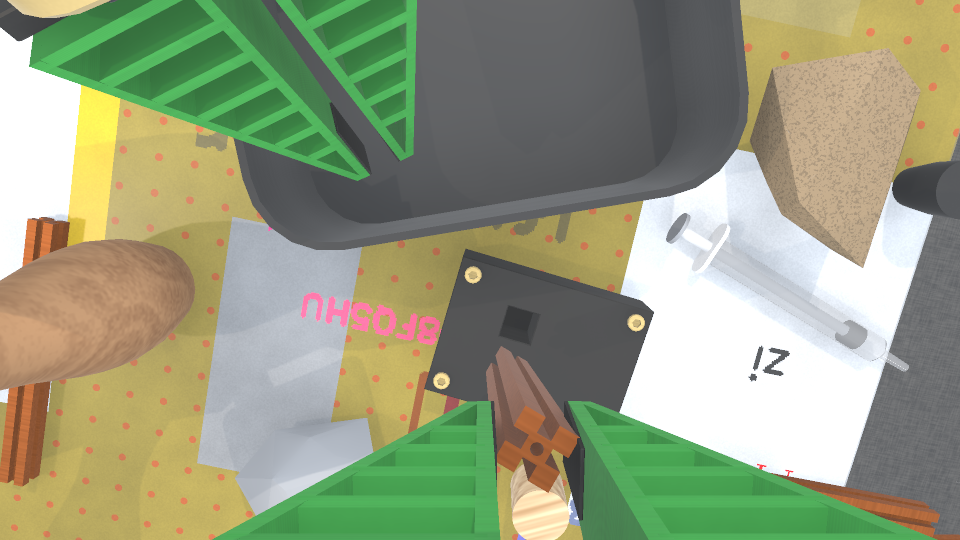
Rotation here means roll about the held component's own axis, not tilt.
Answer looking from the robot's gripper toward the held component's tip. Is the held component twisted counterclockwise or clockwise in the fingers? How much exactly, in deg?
30° clockwise
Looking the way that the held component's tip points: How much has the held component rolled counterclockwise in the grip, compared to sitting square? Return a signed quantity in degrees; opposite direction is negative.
-30
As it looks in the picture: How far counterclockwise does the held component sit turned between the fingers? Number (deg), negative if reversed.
-30
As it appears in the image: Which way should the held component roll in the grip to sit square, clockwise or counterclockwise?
Counterclockwise
